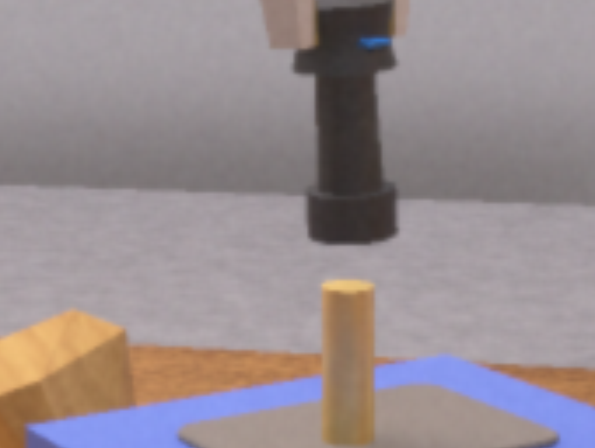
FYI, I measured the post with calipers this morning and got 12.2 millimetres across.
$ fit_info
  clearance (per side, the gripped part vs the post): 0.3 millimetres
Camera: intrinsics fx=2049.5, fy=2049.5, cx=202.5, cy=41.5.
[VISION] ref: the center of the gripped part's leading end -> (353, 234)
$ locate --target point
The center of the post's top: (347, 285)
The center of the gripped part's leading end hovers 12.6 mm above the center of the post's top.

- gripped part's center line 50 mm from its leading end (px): (342, 23)
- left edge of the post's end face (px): (322, 285)
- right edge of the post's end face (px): (373, 285)
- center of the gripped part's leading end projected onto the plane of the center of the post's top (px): (353, 287)

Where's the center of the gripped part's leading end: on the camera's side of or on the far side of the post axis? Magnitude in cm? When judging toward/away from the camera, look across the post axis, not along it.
Can't tell exactly from this view: somewhere between 1.1 cm to the camera's side and 0.5 cm to the far side. A closer look or another angle would help.

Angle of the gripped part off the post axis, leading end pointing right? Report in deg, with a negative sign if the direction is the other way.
3

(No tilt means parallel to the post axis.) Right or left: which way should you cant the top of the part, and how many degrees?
Right, 3 degrees
